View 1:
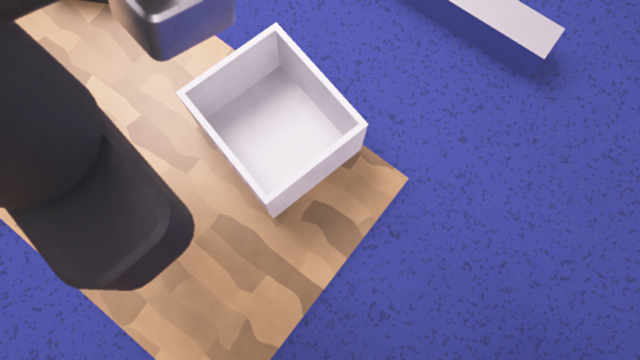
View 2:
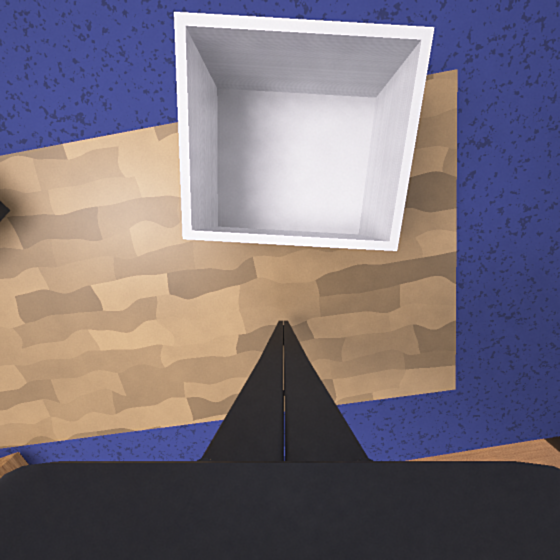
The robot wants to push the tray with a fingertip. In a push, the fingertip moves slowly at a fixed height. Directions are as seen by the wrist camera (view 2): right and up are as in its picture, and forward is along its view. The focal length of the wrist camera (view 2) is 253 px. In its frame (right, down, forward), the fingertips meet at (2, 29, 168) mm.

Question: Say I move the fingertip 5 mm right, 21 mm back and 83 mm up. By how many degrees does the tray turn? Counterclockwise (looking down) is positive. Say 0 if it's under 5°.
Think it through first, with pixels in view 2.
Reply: The push goes from (283, 323) to (292, 188).
In view 2, it goes mostly up.
The center of mass is at (293, 159). Projected to the push's height, it's at (292, 163).
The push's line passes through the center of mass.
Pushing up, through the center of mass, slides it with almost no turn.
Answer: 0

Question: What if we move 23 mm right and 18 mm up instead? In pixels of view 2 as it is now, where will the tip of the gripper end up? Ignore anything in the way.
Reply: (318, 296)

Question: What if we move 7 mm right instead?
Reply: (294, 323)

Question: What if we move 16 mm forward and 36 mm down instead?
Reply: (283, 370)

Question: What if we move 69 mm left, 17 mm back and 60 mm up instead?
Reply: (169, 228)
